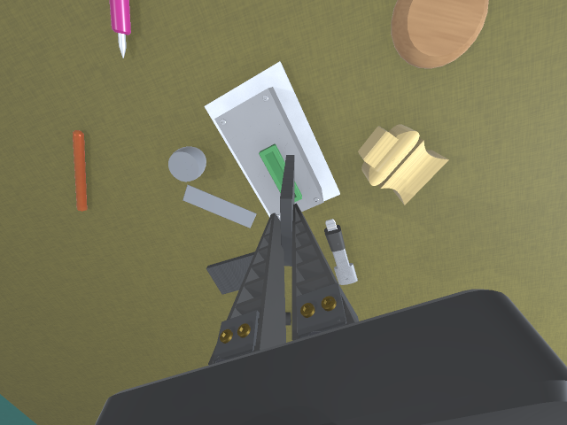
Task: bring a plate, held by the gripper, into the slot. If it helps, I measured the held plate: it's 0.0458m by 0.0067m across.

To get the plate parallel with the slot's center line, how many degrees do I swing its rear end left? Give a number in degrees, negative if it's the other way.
1.3

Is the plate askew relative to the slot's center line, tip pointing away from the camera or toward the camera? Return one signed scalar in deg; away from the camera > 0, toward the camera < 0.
-1.8

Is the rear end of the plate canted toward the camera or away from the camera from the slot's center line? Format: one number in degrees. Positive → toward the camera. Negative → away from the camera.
-1.8

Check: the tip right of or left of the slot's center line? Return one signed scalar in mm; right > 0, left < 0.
8.8

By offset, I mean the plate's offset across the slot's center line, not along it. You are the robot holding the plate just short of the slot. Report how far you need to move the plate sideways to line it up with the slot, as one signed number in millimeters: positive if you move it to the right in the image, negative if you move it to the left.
-8.8 mm

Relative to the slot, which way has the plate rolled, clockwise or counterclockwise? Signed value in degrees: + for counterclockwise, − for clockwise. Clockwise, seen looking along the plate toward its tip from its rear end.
-26.3

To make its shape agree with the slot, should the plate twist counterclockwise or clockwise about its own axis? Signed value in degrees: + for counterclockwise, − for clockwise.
26.3

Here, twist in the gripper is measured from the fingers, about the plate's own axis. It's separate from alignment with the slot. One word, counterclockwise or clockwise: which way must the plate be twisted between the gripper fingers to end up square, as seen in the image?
counterclockwise

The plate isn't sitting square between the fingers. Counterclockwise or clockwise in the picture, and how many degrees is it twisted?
Clockwise, 26.3°

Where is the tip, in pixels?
[290, 181]

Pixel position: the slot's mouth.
[281, 176]

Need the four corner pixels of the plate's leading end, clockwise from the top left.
[286, 154], [294, 154], [294, 206], [287, 206]

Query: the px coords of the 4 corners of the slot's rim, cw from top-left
[264, 155], [272, 151], [296, 197], [289, 200]

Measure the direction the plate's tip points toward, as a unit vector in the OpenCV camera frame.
[0.05, -0.47, 0.88]

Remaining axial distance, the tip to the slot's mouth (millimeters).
Hard to tell at this size: roughly 0 to 18 mm. A closer look would settle it.

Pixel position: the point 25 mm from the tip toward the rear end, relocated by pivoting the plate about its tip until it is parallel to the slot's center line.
[289, 192]

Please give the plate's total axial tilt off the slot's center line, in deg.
2.2
